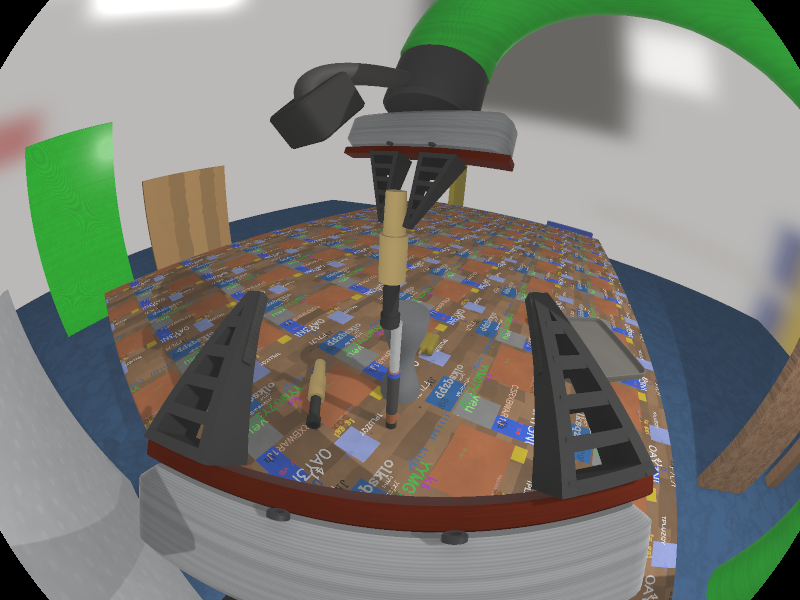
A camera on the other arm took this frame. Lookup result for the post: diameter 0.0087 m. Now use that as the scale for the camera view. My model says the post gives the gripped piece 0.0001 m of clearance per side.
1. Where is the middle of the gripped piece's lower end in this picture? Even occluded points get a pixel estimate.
(389,324)
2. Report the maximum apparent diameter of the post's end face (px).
11 px
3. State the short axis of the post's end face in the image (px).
6 px
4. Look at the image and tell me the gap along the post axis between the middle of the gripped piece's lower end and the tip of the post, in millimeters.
0 mm
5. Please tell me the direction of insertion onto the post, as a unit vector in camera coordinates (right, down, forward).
[-0.06, 0.88, 0.47]
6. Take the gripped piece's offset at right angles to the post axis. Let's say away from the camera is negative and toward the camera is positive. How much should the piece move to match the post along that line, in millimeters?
-5 mm
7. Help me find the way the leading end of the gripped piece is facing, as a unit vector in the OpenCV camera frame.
[-0.06, 0.88, 0.47]
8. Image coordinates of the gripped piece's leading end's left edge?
(380,324)
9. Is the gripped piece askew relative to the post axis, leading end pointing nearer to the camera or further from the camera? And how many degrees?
0 degrees
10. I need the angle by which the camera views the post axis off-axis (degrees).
58 degrees
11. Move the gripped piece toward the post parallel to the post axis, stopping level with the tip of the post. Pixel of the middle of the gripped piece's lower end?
(389,324)
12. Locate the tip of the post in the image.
(397,322)
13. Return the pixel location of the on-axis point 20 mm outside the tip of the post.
(398,299)
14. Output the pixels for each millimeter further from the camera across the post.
0.7
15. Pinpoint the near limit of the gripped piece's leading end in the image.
(389,330)
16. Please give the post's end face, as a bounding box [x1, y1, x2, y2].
[391, 319, 402, 325]
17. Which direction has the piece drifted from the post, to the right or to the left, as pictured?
It has drifted to the left.
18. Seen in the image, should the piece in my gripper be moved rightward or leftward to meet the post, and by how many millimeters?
Rightward, 6 mm
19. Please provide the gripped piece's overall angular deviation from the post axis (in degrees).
0 degrees
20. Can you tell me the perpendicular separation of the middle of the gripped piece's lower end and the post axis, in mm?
7 mm
